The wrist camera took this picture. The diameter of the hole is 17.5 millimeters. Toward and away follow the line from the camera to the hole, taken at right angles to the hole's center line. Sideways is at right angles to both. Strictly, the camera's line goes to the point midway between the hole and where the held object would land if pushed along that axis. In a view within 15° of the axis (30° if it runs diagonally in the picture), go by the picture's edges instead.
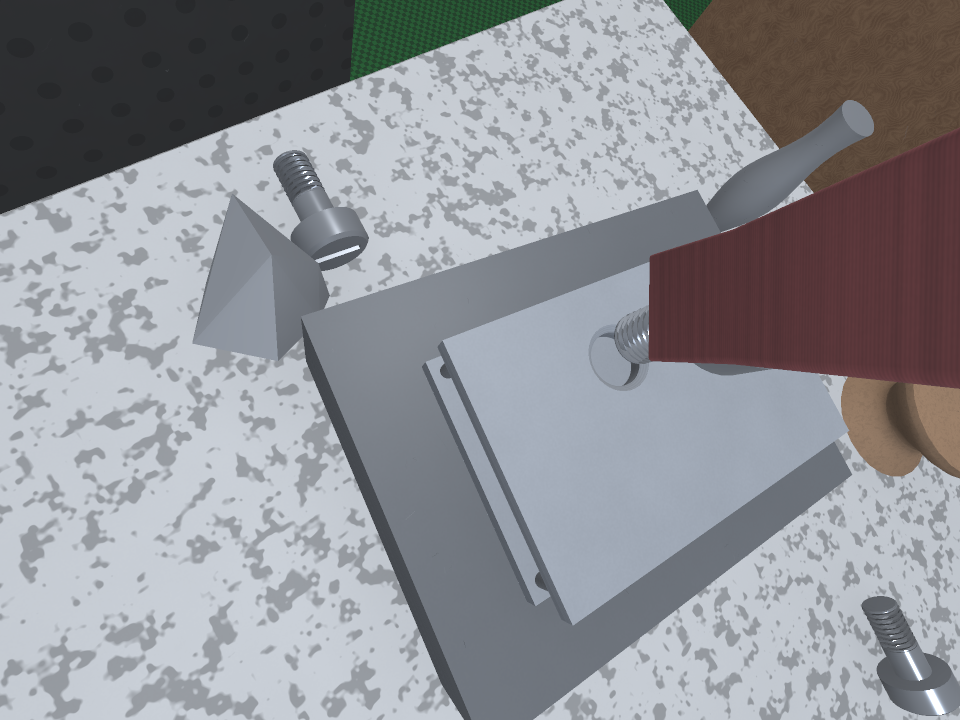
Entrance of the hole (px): (619, 357)
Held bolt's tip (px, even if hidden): (636, 339)
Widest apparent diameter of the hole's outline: 56 px
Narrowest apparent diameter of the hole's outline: 46 px
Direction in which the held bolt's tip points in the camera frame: [-0.26, 0.15, 0.95]
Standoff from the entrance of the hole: 8 mm
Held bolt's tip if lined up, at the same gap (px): (634, 350)
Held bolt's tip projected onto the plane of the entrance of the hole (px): (621, 346)
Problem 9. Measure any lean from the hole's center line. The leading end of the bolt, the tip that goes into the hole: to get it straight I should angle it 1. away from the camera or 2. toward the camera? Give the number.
2
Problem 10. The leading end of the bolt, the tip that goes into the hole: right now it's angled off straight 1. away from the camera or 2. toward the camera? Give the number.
1
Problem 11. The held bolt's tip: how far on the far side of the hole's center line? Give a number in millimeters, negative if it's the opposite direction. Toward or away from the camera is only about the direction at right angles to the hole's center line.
+3
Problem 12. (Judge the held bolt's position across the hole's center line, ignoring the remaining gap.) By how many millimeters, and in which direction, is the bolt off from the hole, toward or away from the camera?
3 mm away from the camera
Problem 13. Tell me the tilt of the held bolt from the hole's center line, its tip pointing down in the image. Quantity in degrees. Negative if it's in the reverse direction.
-4.7
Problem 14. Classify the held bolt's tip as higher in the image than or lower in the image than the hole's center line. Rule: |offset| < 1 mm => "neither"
Higher
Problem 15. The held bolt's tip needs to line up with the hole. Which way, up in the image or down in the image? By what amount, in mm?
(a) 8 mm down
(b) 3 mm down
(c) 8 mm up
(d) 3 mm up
b
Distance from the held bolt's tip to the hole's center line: 4 mm
